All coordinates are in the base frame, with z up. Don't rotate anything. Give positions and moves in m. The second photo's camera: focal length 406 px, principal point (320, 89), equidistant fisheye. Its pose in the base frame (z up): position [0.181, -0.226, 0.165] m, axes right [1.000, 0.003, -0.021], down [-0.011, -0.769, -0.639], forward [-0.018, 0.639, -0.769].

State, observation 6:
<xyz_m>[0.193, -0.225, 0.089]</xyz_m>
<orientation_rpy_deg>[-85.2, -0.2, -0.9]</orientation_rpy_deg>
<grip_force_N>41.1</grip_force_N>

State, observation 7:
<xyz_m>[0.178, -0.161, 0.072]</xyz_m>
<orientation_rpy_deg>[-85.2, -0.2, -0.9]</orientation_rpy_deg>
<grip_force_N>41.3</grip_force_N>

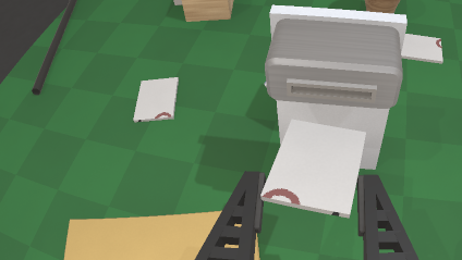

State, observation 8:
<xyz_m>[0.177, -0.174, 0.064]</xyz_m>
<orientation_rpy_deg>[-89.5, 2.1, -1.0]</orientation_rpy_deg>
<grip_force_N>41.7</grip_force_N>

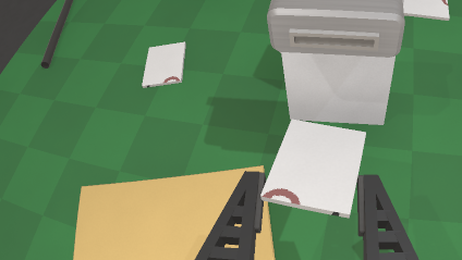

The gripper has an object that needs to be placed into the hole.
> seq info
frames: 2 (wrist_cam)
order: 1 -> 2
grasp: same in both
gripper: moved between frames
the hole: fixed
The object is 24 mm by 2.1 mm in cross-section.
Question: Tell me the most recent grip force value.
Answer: 41.7 N
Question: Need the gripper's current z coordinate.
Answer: 0.064
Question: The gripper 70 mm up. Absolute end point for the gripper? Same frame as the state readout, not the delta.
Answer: [0.177, -0.174, 0.134]
